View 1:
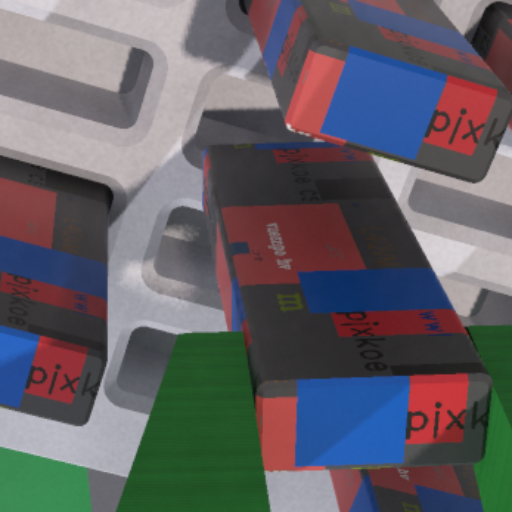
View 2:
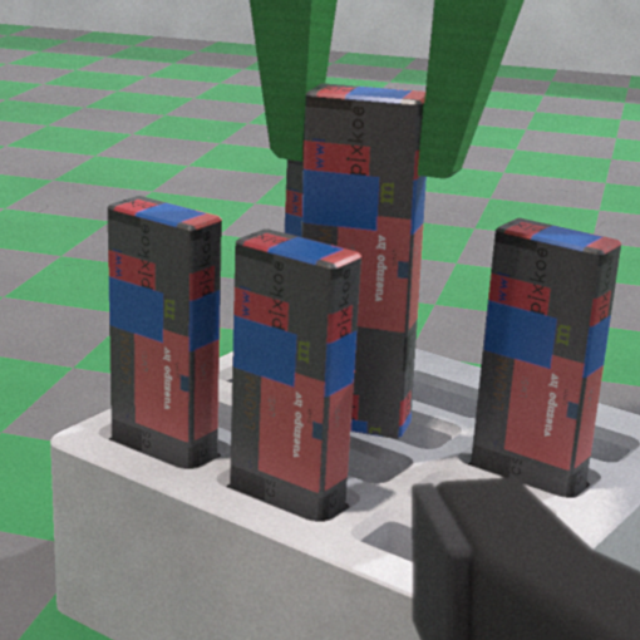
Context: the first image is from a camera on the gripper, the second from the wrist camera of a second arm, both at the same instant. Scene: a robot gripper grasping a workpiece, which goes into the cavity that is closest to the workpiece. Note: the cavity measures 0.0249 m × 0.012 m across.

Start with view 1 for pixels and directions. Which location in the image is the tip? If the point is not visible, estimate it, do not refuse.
(283, 176)
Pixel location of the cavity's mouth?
(285, 138)
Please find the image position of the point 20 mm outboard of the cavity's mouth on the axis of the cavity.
(301, 186)
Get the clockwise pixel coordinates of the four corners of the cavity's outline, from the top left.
(216, 75), (380, 122), (351, 198), (191, 153)
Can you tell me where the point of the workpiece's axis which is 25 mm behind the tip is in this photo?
(308, 244)
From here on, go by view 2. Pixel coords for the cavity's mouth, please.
(344, 453)
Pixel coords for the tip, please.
(354, 422)
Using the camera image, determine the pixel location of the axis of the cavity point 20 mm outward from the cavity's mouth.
(349, 368)
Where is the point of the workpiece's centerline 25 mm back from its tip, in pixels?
(358, 314)
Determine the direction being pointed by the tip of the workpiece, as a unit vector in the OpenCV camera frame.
[-0.01, 0.92, 0.40]
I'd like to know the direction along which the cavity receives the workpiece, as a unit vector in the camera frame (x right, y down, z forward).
[-0.03, 0.91, 0.40]
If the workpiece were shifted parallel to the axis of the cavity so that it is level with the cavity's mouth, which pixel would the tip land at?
(352, 446)
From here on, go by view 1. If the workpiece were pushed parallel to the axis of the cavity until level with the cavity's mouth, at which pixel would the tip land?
(279, 162)
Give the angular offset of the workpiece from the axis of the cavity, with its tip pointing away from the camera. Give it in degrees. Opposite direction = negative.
0
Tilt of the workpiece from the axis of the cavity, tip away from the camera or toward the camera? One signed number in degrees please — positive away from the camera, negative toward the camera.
0
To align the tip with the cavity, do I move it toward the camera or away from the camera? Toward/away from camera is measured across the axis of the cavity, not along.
Toward
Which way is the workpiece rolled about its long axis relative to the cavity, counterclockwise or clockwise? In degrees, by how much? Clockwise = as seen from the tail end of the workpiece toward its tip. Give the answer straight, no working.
Counterclockwise, 18°
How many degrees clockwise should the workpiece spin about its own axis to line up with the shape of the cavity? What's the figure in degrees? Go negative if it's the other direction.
18
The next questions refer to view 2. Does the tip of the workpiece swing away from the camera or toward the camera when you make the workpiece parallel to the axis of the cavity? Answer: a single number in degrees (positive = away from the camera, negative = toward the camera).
0
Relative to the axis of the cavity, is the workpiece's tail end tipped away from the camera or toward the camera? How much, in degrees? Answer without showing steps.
0°
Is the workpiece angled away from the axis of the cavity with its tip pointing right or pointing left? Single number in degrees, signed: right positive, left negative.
1
